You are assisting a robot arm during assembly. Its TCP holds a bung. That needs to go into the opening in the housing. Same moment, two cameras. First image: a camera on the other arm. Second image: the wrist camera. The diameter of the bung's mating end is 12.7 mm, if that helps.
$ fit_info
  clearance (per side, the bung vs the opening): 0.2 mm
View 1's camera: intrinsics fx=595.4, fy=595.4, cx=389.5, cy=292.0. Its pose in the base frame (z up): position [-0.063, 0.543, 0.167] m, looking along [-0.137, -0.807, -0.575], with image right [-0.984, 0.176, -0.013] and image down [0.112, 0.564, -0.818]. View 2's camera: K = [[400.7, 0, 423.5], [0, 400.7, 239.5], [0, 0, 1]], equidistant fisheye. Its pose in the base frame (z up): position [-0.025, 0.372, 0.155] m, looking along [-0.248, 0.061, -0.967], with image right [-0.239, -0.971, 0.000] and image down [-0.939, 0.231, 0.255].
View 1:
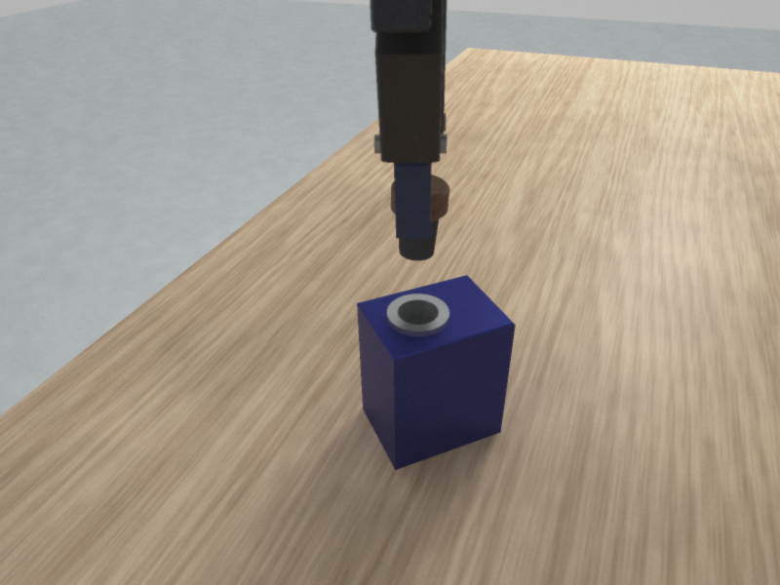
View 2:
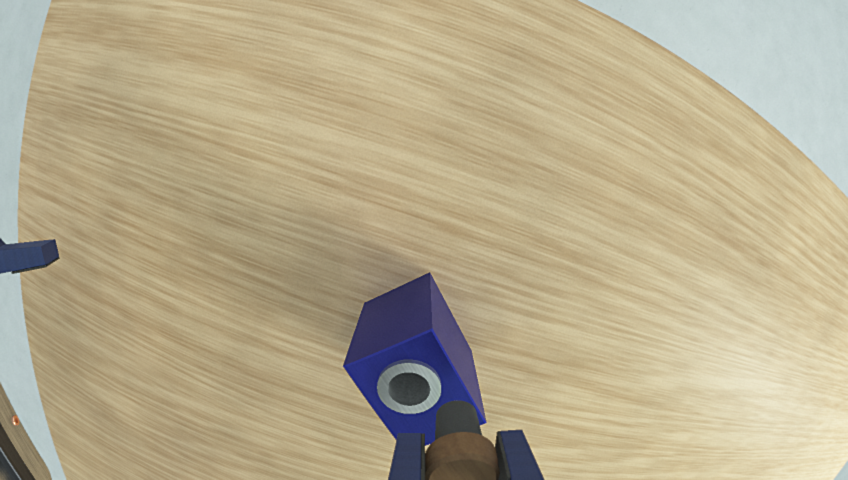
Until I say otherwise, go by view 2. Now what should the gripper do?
Tilt the bung's back end 2° towards the camera, pivoting on its leading end. Shift the bung 14 mm left and 1 mm away from the camera. Then slide it straight in.
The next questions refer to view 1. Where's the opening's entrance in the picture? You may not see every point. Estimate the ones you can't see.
(418, 311)
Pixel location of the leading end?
(416, 251)
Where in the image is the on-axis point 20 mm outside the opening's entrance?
(419, 258)
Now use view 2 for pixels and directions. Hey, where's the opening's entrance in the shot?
(409, 389)
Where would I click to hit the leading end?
(456, 415)
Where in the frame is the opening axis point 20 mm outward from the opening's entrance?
(406, 432)
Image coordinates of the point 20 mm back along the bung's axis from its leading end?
(461, 468)
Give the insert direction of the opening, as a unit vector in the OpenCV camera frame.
[0.00, -0.26, 0.97]
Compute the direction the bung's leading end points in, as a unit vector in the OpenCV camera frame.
[0.00, -0.29, 0.96]
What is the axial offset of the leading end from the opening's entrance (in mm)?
14 mm
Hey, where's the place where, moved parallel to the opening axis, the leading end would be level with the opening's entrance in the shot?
(453, 386)
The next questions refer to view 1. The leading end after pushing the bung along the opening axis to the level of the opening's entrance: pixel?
(416, 287)
